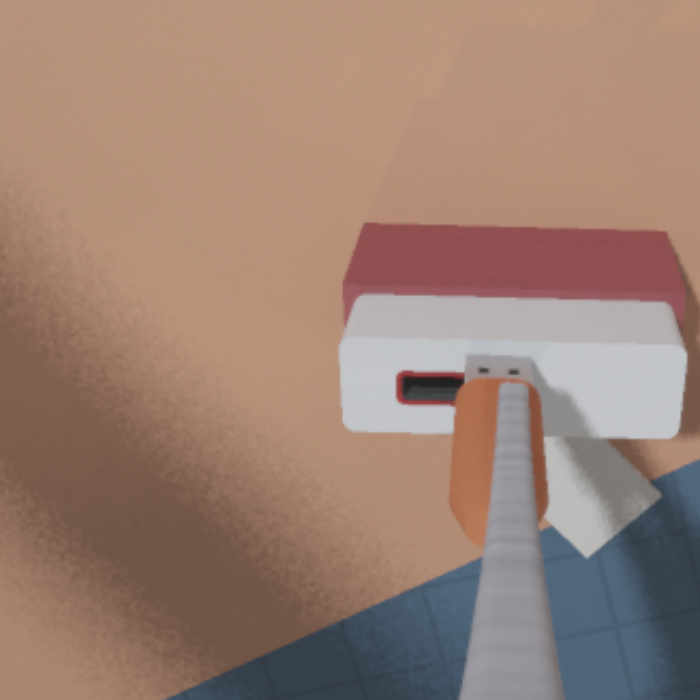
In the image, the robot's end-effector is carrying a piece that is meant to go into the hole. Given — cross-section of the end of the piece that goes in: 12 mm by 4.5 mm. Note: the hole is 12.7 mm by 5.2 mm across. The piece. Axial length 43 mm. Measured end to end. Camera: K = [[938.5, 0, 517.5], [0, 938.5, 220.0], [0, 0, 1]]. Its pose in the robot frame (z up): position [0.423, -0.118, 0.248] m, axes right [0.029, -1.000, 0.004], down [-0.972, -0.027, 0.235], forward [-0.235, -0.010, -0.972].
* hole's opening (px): (436,388)
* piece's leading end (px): (497,365)
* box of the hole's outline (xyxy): [401, 375, 470, 401]
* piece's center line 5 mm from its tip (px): (498,379)
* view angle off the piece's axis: 31 deg
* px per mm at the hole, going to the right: 5.4
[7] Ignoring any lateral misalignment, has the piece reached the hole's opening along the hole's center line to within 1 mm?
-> yes
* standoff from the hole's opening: 0 mm
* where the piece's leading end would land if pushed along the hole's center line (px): (497,364)
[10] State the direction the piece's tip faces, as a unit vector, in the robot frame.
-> [0.16, 0.02, -0.99]
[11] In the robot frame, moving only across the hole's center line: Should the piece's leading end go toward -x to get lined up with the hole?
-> yes
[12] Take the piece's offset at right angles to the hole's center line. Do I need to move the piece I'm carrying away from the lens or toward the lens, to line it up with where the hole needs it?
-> I need to move it away from the lens.
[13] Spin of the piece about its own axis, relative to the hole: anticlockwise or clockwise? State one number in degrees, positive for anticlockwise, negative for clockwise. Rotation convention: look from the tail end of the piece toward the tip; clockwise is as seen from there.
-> -2
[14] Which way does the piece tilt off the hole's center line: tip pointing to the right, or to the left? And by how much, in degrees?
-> left, 1 deg
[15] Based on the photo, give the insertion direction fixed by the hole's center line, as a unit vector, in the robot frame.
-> [0.16, 0.00, -0.99]
